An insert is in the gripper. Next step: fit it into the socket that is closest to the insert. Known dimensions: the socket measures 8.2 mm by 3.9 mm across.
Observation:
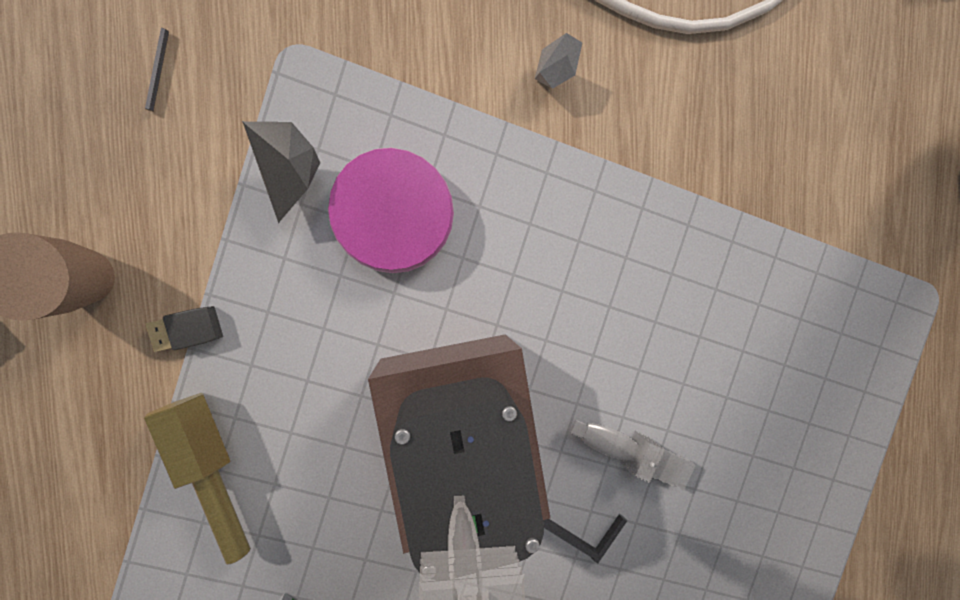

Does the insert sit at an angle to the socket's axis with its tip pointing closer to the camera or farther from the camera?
farther

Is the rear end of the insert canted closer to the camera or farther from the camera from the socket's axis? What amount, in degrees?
closer, 7°

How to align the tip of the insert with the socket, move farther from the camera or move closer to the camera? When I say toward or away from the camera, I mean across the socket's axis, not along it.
closer

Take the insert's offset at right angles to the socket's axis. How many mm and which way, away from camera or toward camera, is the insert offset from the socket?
6 mm away from the camera.

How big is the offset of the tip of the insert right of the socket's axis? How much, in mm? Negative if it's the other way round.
-2

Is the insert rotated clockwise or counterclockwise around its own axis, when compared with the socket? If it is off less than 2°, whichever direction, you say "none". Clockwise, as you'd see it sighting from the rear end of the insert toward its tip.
clockwise

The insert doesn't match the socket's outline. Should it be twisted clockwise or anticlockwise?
anticlockwise
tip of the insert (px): [459, 508]
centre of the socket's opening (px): [457, 442]
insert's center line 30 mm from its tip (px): [466, 575]
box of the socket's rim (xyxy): [449, 429, 464, 454]
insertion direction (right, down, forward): [-0.11, -0.07, 0.99]
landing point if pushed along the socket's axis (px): [453, 458]
